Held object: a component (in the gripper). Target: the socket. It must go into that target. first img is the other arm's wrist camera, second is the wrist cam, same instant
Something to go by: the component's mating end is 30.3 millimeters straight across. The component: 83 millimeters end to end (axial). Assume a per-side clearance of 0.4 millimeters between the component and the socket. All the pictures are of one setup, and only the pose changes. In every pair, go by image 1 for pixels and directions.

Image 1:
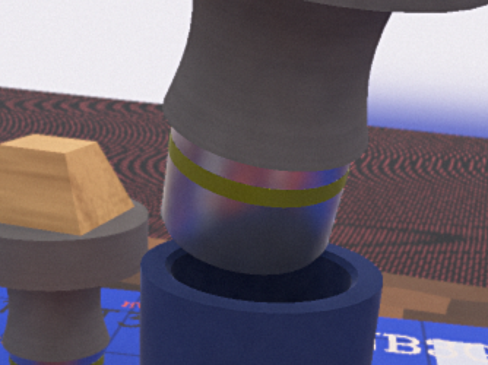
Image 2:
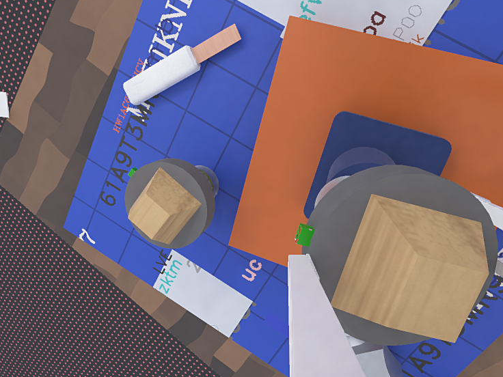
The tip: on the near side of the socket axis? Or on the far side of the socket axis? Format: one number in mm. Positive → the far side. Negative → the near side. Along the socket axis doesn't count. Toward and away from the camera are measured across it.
8.7
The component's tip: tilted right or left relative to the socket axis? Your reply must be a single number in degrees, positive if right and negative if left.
-7
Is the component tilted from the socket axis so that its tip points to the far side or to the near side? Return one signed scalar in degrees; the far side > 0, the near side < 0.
15
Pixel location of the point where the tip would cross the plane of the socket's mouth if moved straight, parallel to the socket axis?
[243, 249]
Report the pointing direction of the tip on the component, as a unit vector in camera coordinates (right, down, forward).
[-0.16, 0.75, 0.64]

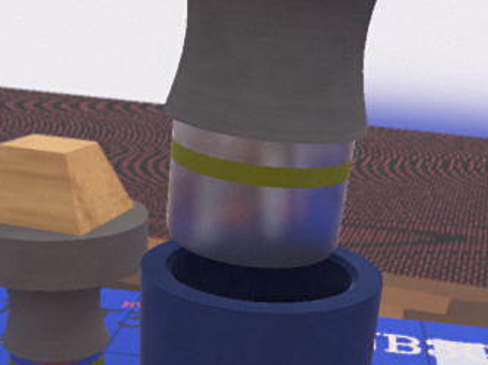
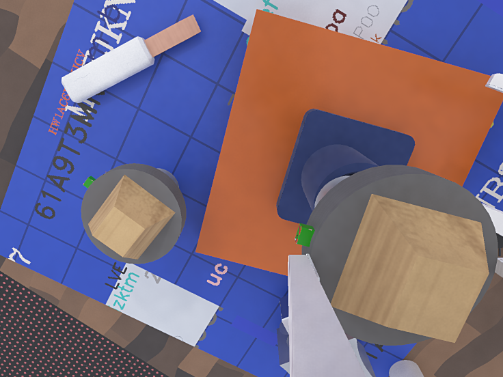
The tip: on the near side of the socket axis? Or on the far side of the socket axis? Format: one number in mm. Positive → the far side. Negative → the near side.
5.8
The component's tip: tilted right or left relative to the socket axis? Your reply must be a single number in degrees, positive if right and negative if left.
-3
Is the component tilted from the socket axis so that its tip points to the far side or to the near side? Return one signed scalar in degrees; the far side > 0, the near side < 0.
2
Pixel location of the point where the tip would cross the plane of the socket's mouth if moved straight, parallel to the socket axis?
[250, 255]
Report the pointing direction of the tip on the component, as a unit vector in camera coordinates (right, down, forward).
[-0.10, 0.89, 0.45]

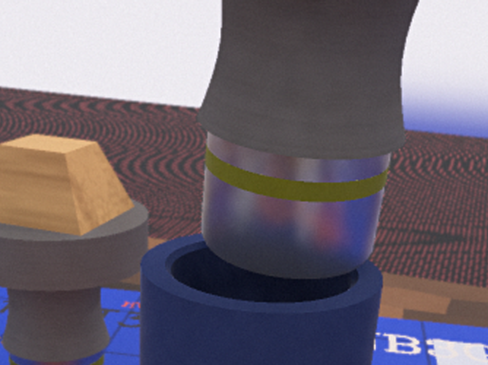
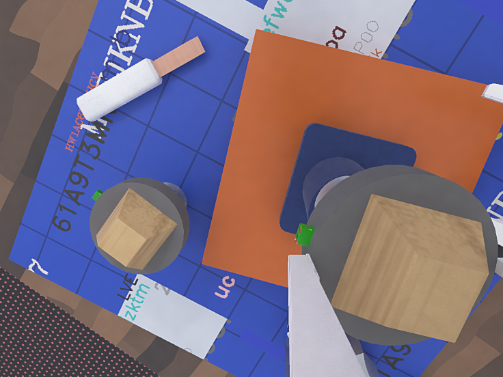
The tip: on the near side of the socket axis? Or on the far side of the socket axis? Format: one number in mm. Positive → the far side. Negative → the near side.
5.6
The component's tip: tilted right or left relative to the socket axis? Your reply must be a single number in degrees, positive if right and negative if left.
-2
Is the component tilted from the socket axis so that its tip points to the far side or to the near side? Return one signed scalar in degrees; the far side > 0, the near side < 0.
6
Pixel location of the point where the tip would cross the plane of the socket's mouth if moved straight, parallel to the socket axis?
[284, 258]
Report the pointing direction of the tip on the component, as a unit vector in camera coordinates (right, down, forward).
[-0.09, 0.85, 0.52]

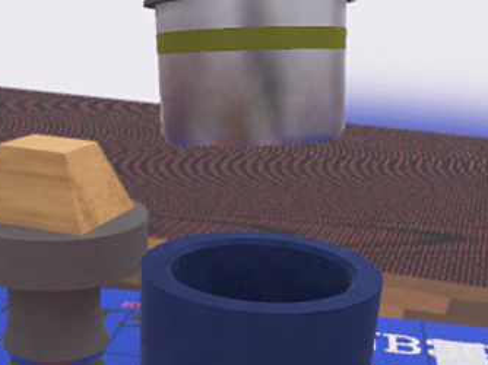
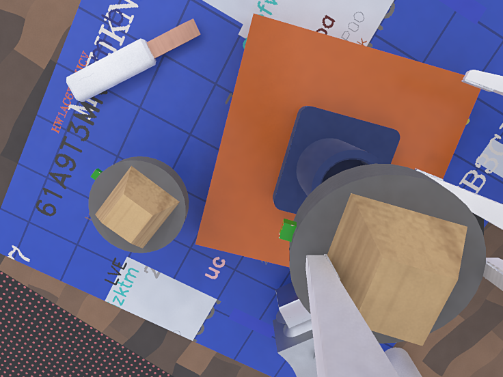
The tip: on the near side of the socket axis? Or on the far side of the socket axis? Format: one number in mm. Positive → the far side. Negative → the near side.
5.2
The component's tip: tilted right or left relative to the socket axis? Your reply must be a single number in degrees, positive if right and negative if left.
5
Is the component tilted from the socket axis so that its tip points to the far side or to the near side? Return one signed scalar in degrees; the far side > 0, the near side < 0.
-6
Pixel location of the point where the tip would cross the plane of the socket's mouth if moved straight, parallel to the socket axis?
[245, 256]
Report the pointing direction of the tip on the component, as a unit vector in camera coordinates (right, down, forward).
[0.03, 0.95, 0.33]

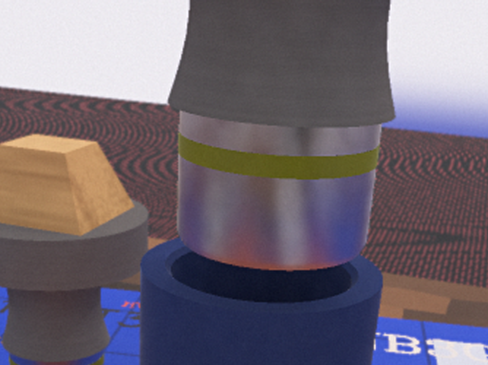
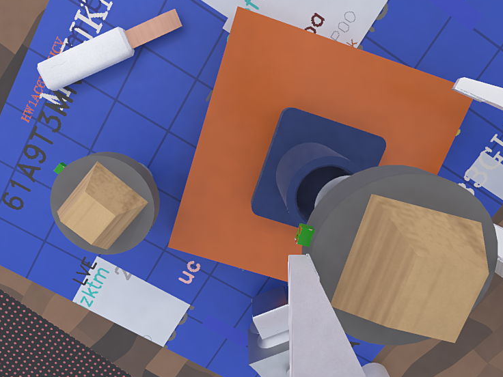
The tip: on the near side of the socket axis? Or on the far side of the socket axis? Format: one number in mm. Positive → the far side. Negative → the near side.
-6.9
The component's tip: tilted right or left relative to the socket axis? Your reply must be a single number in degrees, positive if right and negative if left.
0
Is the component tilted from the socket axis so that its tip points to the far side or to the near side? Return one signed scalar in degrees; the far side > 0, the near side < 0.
0
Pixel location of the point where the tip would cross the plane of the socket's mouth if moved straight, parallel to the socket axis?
[267, 281]
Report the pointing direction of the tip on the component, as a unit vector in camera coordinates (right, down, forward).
[-0.06, 0.90, 0.42]

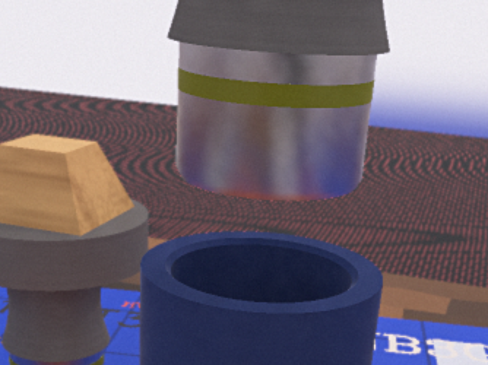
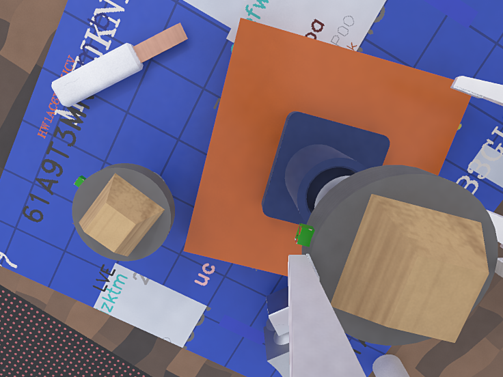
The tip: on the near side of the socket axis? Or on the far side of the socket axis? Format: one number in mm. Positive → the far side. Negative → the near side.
0.0
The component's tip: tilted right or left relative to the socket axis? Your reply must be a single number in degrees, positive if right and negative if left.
0
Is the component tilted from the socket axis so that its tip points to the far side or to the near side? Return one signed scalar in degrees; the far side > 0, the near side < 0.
0
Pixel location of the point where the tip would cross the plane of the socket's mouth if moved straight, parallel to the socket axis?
[261, 266]
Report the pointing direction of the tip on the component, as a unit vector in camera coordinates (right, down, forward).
[-0.06, 0.90, 0.42]
